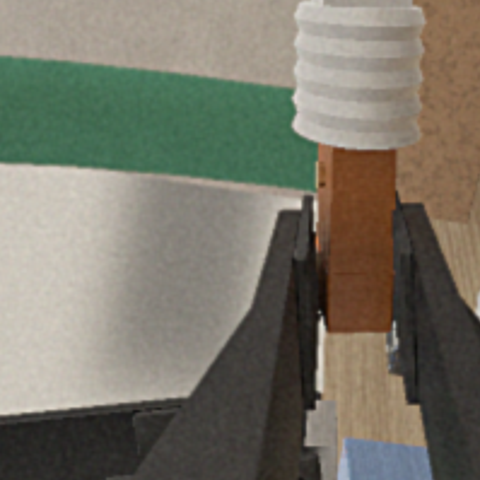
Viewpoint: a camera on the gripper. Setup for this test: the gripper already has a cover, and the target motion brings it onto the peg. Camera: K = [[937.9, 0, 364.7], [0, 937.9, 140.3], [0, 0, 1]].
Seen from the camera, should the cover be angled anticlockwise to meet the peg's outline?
No
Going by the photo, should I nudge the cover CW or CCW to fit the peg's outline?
Nudge it 7° CW.
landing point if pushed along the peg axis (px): [352, 415]
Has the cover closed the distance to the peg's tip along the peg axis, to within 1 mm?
no
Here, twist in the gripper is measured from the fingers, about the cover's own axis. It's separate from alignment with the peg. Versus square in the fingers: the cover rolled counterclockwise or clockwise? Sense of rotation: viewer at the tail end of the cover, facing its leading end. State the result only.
counterclockwise
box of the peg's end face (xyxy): [305, 400, 336, 446]
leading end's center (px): [350, 309]
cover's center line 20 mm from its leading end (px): [354, 182]
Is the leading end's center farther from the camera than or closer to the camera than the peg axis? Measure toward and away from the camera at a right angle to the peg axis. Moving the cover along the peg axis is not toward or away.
farther
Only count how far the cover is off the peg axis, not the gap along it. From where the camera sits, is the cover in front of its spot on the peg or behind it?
behind
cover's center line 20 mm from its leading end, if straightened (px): [348, 182]
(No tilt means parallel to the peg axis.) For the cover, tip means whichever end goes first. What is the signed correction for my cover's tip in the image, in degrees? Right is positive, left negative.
2°
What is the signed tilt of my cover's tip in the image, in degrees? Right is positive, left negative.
-2°
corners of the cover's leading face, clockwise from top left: [312, 288], [372, 287], [393, 333], [325, 335]
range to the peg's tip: 15.2 cm
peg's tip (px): [321, 422]
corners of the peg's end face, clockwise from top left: [308, 400], [336, 400], [336, 445], [305, 446]
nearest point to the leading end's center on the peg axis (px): [319, 314]
